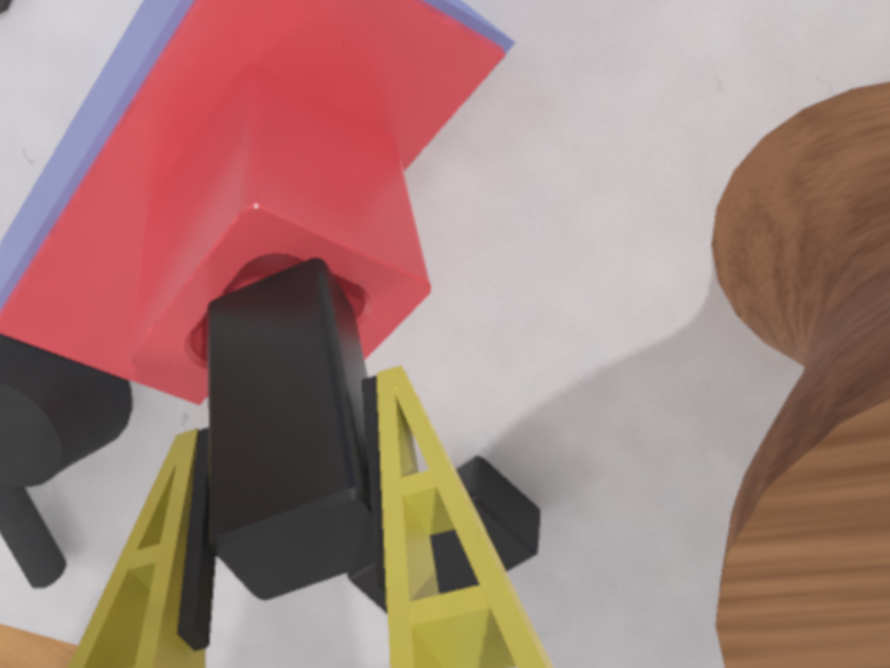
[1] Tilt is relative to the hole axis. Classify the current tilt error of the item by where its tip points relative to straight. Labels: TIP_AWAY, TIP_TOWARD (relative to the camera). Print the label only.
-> TIP_AWAY
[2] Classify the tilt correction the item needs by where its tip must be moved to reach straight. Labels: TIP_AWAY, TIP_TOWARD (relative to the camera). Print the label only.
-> TIP_TOWARD
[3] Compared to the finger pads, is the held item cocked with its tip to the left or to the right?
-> left
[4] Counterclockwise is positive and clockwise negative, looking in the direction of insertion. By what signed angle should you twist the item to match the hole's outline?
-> +32.2°
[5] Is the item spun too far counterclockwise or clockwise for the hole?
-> Clockwise
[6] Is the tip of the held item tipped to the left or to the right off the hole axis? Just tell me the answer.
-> left
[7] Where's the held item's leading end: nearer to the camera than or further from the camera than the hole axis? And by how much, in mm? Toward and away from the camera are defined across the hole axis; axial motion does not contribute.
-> nearer, 6.0 mm
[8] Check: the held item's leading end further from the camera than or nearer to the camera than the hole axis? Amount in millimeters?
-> nearer, 6.0 mm
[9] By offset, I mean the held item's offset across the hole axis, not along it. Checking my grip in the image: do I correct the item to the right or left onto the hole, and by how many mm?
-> Left, 0.9 mm
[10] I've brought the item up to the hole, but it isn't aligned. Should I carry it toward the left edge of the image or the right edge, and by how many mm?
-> The left edge, 0.9 mm
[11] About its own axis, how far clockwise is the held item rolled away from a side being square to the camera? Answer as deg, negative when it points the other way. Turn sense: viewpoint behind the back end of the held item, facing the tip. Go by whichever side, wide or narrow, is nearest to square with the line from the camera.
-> -21.1
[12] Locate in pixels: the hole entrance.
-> (276, 327)
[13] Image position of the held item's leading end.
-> (280, 306)
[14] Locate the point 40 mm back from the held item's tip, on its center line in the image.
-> (303, 513)
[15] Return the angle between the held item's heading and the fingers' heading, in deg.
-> 5.3°
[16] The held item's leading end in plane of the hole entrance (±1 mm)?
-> yes
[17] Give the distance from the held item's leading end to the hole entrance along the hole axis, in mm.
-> 1.0 mm
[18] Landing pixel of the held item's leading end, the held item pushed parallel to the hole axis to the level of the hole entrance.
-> (280, 302)
